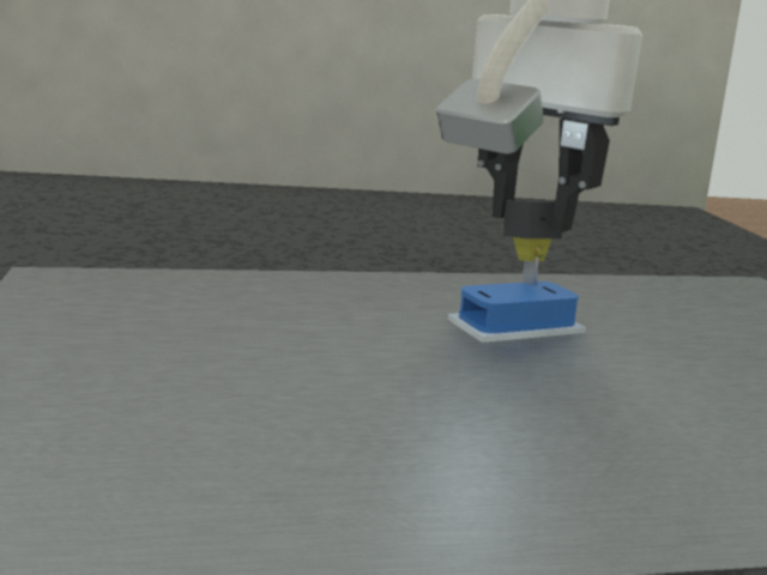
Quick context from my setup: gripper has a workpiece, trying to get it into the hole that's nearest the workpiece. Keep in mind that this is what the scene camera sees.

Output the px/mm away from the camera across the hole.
0.4
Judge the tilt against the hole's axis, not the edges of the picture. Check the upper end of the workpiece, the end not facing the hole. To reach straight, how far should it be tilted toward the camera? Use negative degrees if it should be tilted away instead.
8°
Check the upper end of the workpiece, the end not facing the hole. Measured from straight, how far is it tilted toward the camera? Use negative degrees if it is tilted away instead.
-8°
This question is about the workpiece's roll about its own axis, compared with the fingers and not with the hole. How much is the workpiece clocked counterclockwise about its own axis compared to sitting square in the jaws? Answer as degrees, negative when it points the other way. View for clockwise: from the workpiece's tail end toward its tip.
-27
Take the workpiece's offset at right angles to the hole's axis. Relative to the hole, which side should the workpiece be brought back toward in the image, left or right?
Right
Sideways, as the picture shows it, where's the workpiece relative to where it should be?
Too far left
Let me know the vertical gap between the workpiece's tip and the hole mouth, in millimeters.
1.7
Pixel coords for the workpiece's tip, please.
[529, 284]
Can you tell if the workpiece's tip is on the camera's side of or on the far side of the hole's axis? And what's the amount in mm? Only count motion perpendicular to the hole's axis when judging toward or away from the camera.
Unclear from this view: somewhere between 2.0 mm to the camera's side and 12.0 mm to the far side. I'd look again from closer, or from another side.
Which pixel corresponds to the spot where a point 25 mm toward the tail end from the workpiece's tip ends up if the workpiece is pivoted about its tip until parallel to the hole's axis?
[533, 250]
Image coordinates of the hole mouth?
[549, 289]
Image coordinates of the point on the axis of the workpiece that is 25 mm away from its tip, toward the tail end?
[531, 249]
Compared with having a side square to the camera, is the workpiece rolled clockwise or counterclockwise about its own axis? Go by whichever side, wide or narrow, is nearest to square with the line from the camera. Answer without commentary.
Counterclockwise
